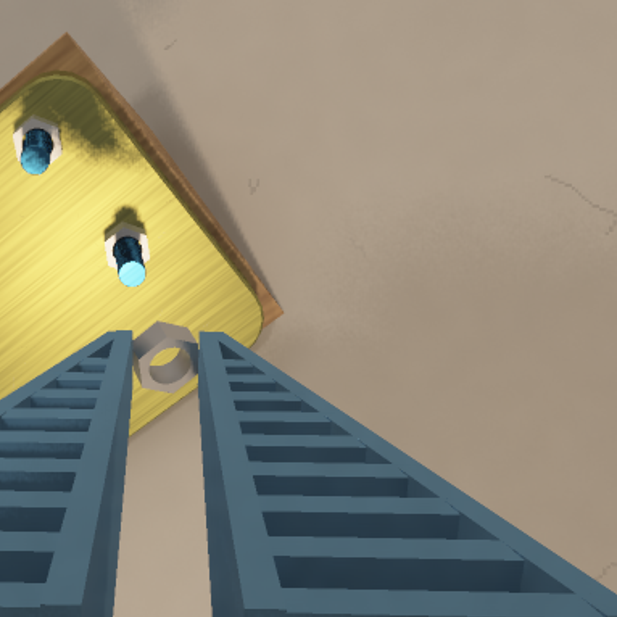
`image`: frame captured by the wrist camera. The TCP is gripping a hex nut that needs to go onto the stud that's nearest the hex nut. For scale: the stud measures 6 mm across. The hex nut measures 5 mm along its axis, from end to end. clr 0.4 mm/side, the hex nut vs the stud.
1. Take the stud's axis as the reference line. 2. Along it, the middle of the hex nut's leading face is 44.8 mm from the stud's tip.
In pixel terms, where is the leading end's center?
(160, 348)
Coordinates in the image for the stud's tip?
(132, 274)
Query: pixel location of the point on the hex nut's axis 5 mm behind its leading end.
(169, 365)
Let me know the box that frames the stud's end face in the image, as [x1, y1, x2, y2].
[118, 261, 146, 287]
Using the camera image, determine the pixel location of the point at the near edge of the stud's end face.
(129, 261)
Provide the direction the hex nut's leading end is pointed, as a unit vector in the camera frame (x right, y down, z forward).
[-0.28, -0.55, 0.79]
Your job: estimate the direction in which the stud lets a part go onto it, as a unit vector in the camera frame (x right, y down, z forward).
[-0.08, -0.42, 0.90]
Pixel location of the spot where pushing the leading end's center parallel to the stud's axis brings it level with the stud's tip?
(138, 259)
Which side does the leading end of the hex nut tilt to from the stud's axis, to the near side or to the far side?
Near side
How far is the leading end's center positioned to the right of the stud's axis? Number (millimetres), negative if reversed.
2.0
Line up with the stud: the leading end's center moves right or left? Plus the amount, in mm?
Left, 2.0 mm
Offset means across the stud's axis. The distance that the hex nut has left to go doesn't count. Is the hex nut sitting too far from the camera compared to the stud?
No
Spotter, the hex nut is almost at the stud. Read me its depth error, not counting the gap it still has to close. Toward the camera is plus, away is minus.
+2.9 mm
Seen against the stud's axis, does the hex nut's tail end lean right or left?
Right
